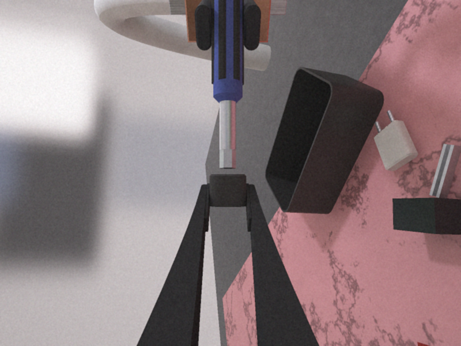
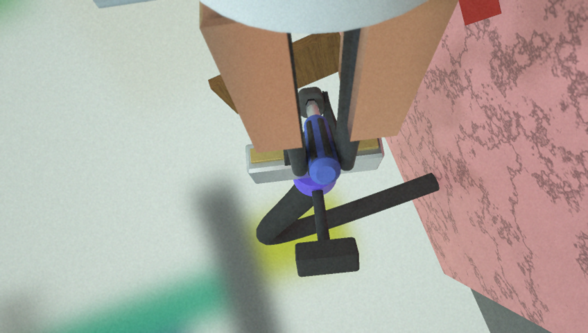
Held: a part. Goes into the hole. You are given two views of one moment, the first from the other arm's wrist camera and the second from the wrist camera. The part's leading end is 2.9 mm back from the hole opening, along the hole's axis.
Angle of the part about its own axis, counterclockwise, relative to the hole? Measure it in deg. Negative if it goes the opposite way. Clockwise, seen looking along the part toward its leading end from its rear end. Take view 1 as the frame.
0
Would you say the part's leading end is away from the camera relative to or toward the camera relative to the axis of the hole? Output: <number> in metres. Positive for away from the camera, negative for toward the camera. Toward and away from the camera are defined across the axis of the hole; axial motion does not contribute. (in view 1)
0.0000
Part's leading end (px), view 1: (227, 168)
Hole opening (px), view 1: (227, 174)
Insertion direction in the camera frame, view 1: [0.00, 1.00, -0.01]
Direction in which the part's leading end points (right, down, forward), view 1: [0.00, 1.00, -0.01]
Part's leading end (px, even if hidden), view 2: (311, 105)
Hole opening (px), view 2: (311, 104)
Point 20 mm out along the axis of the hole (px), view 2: (313, 114)
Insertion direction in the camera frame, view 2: [-0.02, -0.52, 0.85]
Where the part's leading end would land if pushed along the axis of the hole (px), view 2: (311, 104)
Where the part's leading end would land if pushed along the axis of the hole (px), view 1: (227, 174)
